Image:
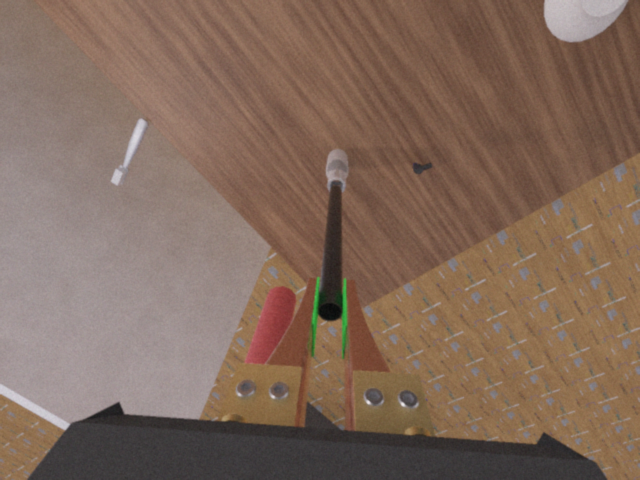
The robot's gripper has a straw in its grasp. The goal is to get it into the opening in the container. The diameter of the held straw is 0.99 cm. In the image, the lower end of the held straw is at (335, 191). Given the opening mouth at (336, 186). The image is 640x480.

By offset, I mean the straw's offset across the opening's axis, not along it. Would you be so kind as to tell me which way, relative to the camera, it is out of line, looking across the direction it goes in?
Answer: Toward the camera
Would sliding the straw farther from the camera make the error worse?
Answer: No
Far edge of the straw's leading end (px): (335, 197)
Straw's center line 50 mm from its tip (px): (334, 215)
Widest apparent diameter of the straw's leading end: 12 px
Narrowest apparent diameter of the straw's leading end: 12 px
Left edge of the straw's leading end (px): (329, 191)
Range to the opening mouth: 29.9 cm
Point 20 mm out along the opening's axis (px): (336, 193)
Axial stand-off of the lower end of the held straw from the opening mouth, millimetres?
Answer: Unclear from this far: roughly 41 to 72 mm. A closer look would settle it.
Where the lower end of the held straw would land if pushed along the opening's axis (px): (336, 175)
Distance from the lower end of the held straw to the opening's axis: 11 mm
